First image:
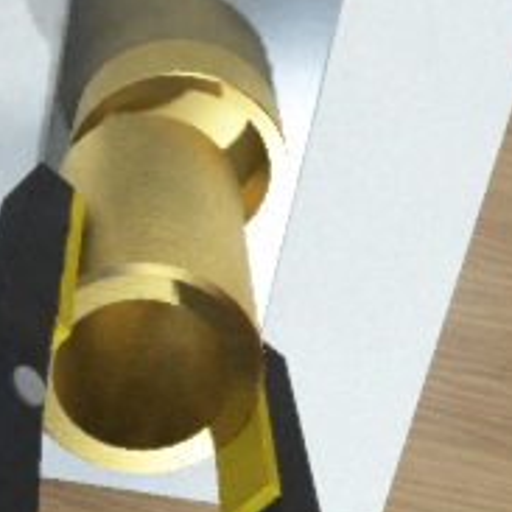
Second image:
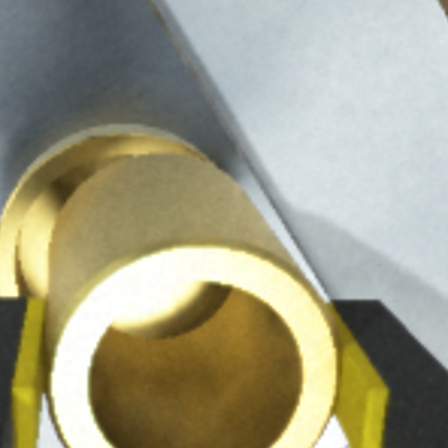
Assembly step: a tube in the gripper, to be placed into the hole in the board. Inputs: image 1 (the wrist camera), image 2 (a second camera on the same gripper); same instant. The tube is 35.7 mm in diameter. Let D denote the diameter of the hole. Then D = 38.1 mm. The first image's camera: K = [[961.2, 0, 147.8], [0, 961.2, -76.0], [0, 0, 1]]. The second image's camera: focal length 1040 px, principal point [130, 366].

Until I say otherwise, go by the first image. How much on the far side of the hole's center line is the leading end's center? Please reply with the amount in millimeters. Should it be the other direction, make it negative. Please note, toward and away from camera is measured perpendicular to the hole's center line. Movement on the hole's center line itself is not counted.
-0.9

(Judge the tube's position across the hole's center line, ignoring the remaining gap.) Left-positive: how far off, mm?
5.8 mm

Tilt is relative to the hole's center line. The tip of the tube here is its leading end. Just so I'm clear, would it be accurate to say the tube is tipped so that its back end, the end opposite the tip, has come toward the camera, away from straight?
Yes

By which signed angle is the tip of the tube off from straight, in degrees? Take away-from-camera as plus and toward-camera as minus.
+5°
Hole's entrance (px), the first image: [177, 172]
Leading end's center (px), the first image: [147, 199]
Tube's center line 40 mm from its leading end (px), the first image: [142, 339]
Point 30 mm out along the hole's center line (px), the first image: [175, 271]
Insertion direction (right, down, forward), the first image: [0.04, -0.33, 0.94]
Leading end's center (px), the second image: [158, 264]
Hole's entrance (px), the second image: [125, 267]
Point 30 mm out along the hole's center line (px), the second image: [131, 315]
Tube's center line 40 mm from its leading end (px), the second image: [187, 359]
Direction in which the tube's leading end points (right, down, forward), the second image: [-0.07, -0.39, 0.92]
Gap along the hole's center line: 10.9 mm
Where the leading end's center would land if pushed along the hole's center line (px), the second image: [154, 249]
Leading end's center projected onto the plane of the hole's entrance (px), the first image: [149, 167]

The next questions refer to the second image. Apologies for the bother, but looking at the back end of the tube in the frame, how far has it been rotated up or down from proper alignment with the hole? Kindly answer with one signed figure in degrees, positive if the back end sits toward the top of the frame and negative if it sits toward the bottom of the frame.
-4°
